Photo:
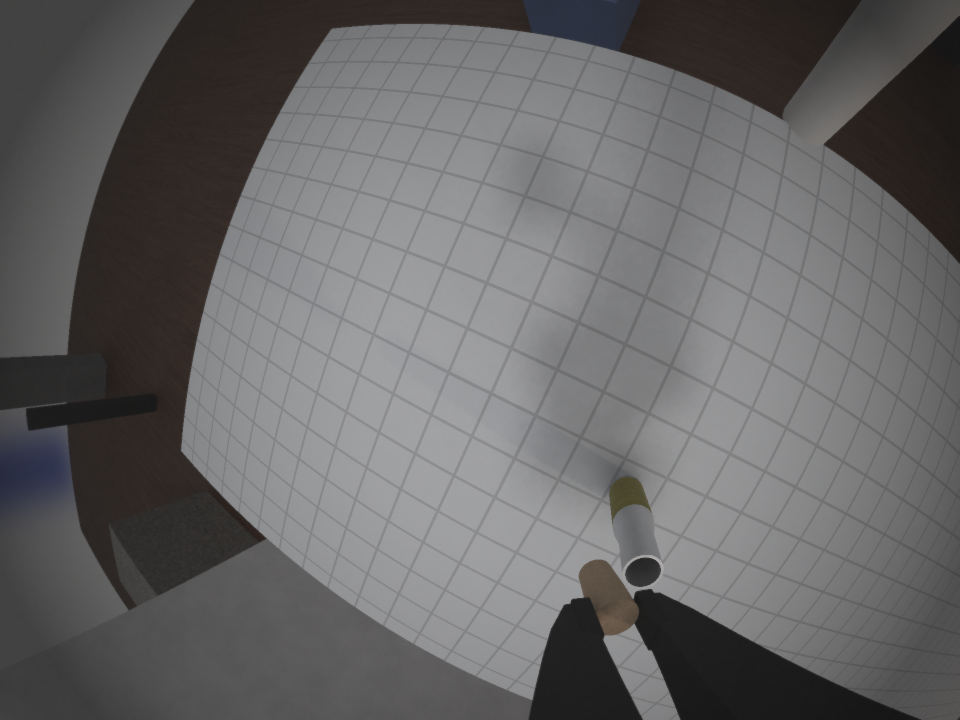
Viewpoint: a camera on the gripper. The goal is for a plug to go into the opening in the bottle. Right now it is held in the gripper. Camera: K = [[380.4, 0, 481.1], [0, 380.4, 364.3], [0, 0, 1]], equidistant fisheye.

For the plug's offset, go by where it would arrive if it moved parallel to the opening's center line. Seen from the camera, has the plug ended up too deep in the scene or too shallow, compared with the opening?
Too shallow

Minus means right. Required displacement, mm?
-19.2 mm

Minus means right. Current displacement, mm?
19.2 mm

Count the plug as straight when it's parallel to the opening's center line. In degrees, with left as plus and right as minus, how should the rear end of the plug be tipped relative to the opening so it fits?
+14°

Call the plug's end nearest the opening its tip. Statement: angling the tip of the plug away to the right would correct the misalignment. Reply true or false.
true
